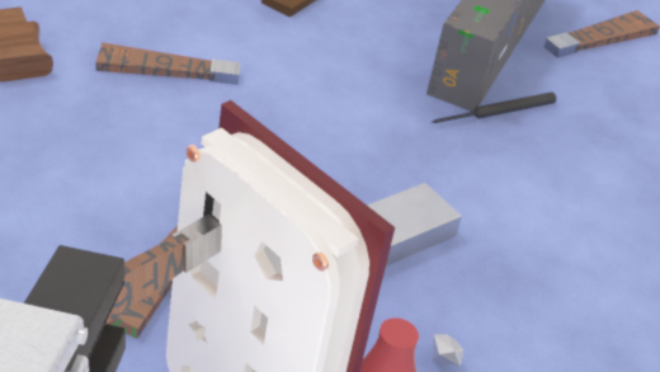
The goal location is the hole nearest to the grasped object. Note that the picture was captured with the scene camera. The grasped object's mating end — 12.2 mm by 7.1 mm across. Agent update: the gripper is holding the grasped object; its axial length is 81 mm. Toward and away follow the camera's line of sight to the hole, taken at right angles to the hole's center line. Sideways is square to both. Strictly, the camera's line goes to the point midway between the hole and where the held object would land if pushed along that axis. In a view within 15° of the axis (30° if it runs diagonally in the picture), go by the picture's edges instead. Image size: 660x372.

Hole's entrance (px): (211, 212)
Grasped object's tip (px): (215, 232)
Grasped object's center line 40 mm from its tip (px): (123, 287)
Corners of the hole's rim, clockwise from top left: (205, 190), (221, 204), (217, 233), (202, 219)
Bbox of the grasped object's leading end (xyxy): [208, 214, 222, 250]
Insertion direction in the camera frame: [0.77, -0.31, 0.55]
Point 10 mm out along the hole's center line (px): (189, 224)
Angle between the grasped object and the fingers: 33.7°
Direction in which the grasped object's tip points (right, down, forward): [0.76, -0.35, 0.55]
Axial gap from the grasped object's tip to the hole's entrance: 0.04 cm
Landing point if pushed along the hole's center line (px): (216, 231)

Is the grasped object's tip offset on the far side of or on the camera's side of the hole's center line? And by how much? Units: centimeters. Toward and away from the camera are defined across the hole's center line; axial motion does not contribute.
Far side, 0.34 cm

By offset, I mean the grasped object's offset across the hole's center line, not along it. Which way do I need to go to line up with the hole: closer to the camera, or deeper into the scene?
Closer to the camera.

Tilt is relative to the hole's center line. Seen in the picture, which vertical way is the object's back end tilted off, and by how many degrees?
Down, 2.4°
